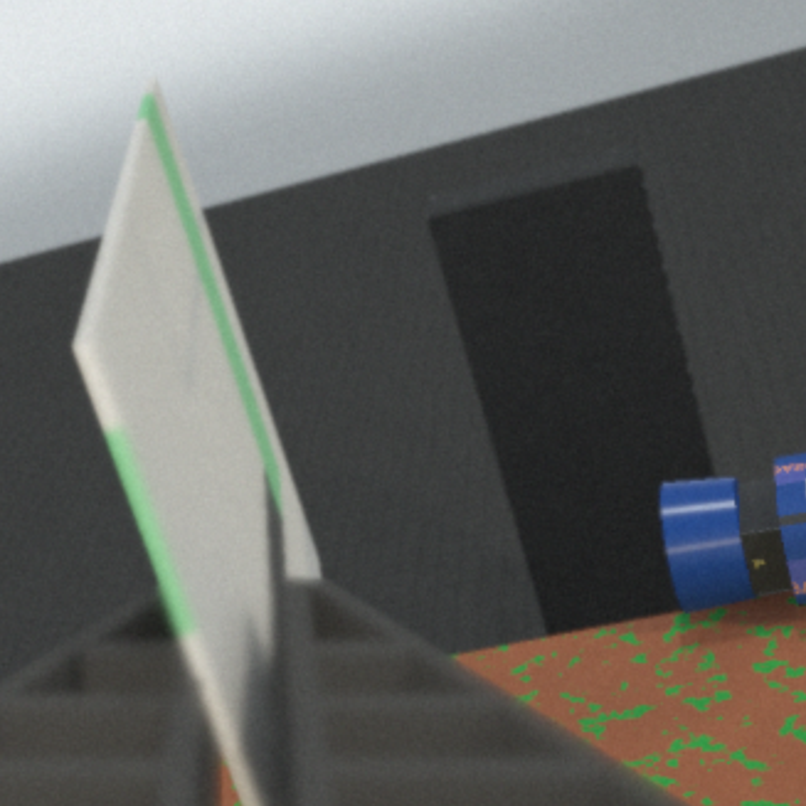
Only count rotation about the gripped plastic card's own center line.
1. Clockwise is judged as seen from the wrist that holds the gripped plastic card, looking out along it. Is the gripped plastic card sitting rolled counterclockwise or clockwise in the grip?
Counterclockwise
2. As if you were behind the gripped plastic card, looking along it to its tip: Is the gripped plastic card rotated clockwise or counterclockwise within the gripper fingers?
Counterclockwise
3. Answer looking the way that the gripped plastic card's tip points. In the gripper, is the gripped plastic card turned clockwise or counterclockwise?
Counterclockwise
